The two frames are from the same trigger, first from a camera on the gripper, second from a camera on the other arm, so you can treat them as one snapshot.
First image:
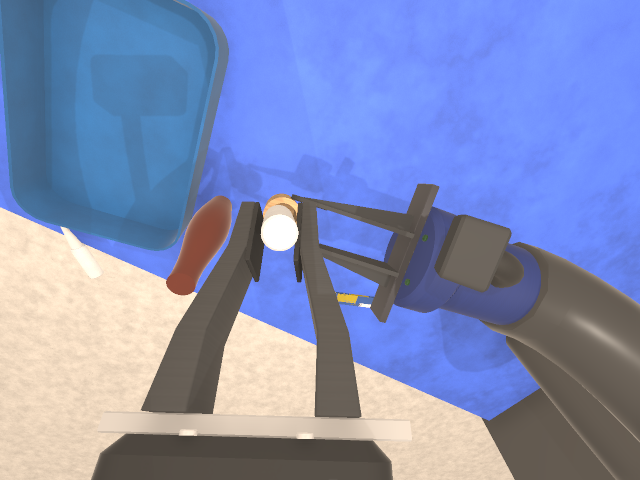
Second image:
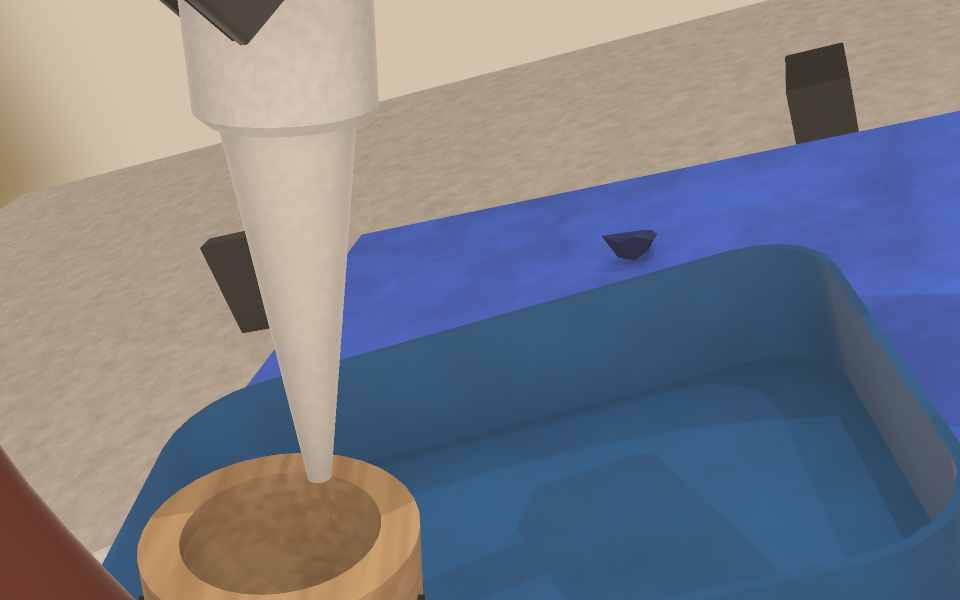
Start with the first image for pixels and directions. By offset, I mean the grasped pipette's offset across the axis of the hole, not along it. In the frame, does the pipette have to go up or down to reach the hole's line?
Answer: It has to go down in the frame.
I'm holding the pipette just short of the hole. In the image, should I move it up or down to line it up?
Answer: down
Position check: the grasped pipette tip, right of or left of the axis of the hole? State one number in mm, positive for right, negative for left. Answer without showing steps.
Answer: -3.0
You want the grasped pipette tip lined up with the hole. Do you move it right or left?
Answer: right
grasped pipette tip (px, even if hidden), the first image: (278, 211)
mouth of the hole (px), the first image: (282, 217)
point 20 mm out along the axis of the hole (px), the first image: (283, 221)
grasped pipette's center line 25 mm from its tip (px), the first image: (278, 216)
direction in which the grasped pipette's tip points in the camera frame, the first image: [-0.14, -0.21, 0.97]
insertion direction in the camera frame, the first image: [-0.14, -0.21, 0.97]
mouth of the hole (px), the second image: (281, 528)
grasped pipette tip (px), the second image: (319, 476)
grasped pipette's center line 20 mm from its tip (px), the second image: (303, 288)
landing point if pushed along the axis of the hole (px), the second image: (321, 501)
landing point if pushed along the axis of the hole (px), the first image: (278, 210)
